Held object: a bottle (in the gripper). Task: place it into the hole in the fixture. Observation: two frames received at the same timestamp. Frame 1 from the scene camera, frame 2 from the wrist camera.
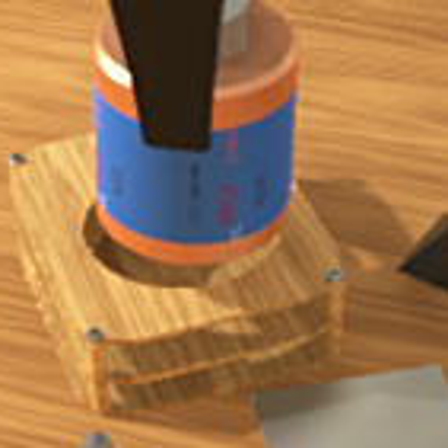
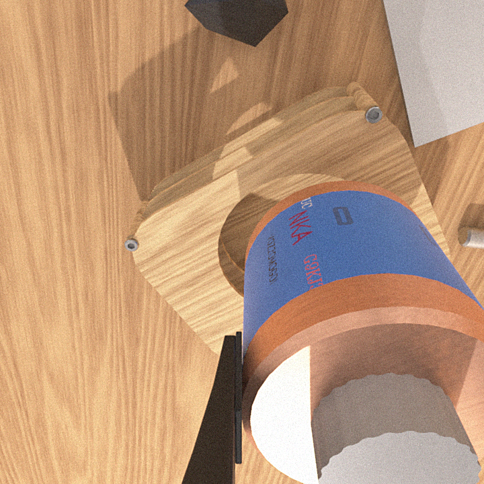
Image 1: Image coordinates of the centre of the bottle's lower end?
(192, 208)

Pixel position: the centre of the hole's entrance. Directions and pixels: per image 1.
(181, 223)

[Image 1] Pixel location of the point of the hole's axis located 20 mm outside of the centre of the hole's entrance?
(178, 170)

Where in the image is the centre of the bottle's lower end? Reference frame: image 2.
(333, 260)

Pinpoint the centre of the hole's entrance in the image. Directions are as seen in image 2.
(302, 251)

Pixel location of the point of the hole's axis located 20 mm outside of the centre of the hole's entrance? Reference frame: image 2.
(310, 288)

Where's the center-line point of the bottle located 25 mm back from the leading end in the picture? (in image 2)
(348, 311)

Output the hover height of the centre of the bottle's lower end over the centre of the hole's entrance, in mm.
13

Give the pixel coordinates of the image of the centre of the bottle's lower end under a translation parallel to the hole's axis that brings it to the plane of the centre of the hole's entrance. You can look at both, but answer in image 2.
(326, 238)

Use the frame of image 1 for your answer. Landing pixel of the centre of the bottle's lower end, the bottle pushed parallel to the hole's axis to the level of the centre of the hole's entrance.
(194, 242)

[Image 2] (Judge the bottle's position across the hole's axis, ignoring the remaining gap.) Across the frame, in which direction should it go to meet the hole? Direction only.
left

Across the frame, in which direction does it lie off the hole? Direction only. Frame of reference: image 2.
right

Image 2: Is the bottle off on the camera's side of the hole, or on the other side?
the camera's side

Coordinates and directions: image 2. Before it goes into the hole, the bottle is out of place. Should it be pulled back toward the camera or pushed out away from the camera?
Pushed out

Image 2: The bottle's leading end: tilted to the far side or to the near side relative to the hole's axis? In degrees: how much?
3.2° to the far side

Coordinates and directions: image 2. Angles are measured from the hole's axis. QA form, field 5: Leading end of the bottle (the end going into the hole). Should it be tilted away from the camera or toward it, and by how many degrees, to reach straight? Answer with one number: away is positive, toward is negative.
-3.2°
